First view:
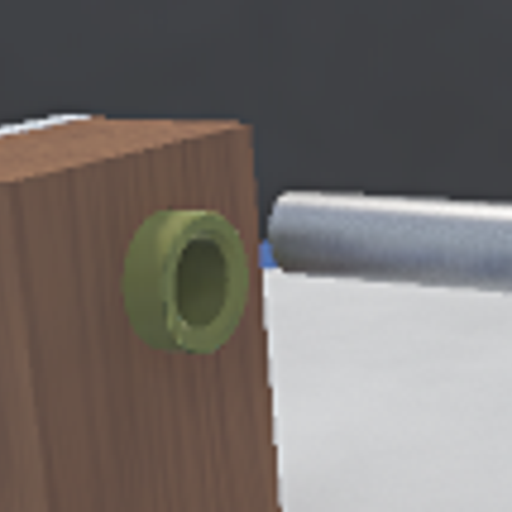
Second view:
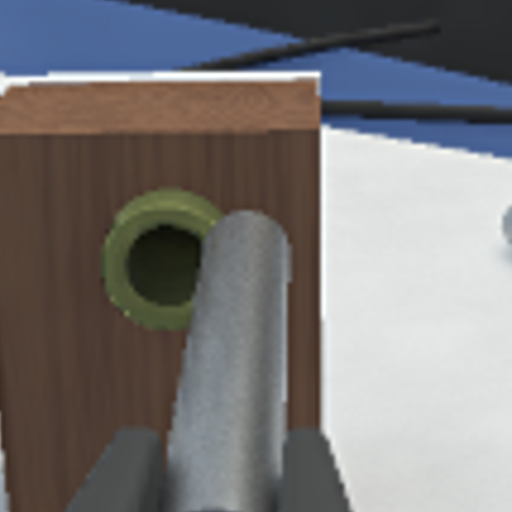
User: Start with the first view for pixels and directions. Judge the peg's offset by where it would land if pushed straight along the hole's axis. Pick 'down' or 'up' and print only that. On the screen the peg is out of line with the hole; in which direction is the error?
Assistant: up
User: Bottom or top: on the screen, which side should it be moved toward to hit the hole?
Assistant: bottom
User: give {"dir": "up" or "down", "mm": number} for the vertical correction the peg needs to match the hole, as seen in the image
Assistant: {"dir": "down", "mm": 7.6}
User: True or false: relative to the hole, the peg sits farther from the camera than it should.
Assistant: True
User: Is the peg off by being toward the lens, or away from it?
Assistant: Away from the lens, 9.7 mm.
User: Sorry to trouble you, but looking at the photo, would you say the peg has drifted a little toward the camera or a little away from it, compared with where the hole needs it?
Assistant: away
